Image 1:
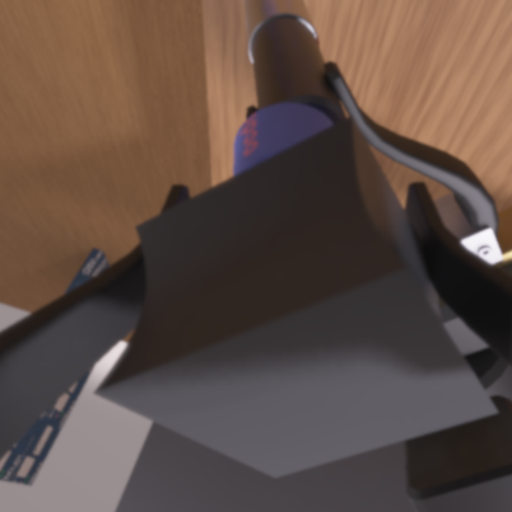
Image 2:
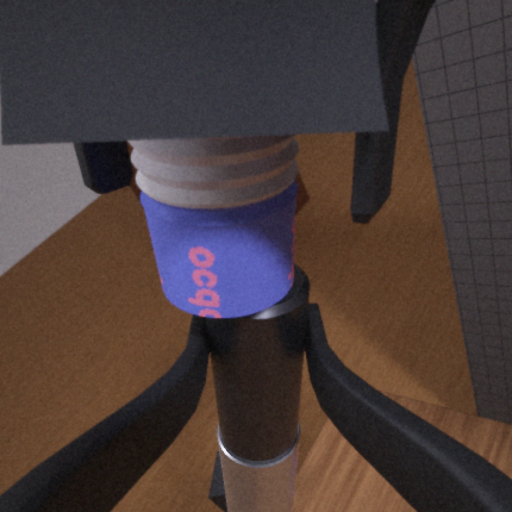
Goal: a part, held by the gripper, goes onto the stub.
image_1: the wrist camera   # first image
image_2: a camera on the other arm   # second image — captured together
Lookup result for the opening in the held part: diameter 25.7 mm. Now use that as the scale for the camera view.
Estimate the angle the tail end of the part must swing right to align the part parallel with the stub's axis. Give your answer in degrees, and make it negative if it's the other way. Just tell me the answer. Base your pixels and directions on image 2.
1
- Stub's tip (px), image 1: (305, 137)
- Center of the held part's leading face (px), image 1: (286, 149)
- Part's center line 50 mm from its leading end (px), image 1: (308, 307)
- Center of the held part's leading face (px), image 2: (228, 276)
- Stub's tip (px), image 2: (255, 277)
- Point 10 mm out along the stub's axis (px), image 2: (254, 237)
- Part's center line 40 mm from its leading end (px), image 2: (207, 60)
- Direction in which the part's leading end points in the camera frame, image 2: [0.03, 0.75, 0.66]
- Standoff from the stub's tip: 0.0005 m
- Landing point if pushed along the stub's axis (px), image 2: (228, 278)
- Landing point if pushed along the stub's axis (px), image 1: (286, 148)

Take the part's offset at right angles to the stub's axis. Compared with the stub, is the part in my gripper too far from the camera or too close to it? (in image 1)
It's too far from the camera.

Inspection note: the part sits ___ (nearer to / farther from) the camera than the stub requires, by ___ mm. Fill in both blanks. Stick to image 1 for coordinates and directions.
Farther from, 2.0 mm

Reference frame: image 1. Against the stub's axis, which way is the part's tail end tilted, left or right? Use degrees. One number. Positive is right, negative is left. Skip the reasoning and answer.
-1
